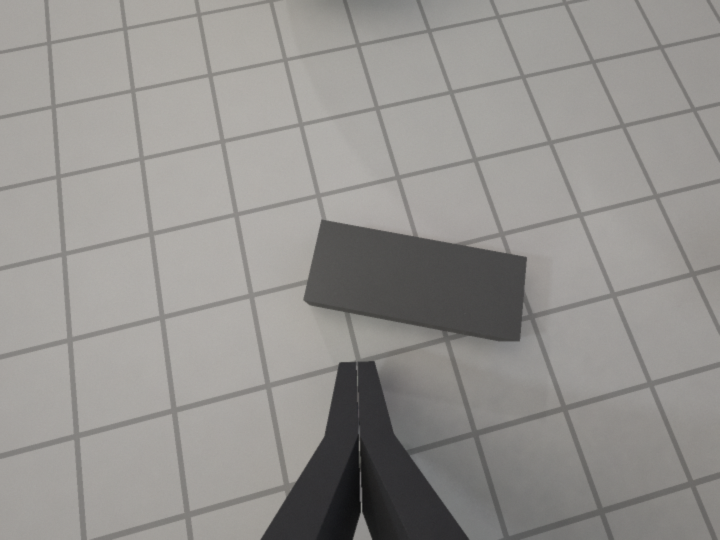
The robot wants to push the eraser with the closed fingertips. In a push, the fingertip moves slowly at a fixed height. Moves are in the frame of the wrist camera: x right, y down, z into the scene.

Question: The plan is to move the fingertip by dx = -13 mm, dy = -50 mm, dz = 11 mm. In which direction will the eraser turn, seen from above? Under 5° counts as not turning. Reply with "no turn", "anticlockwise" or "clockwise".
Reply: clockwise
